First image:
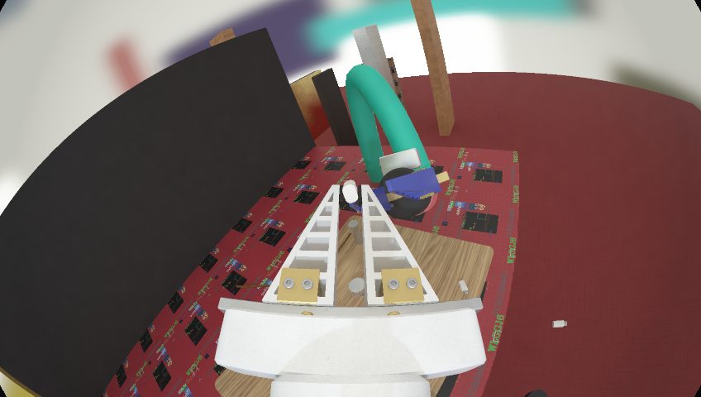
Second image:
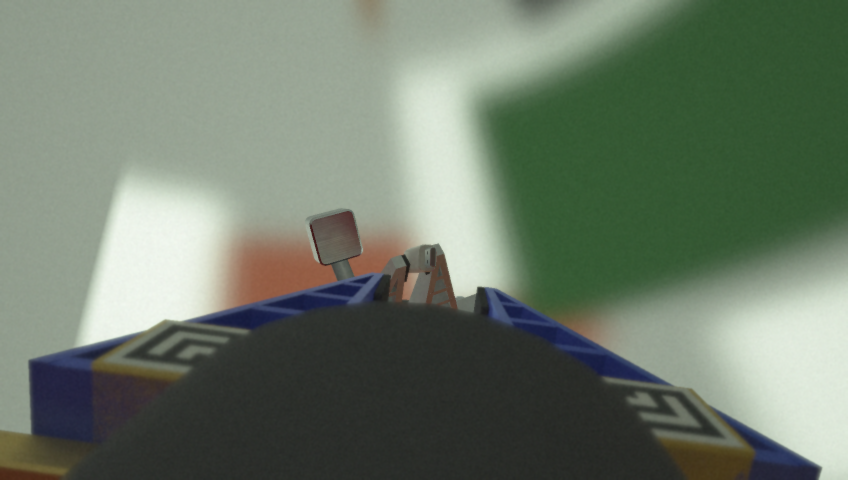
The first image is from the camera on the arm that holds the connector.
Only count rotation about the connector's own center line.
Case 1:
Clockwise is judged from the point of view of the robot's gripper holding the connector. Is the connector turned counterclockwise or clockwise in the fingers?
counterclockwise
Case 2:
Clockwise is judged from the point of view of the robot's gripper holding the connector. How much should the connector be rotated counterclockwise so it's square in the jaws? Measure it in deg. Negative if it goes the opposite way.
-19.2
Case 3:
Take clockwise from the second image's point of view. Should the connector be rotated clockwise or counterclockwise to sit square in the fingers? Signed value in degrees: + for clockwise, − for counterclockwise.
-19.2
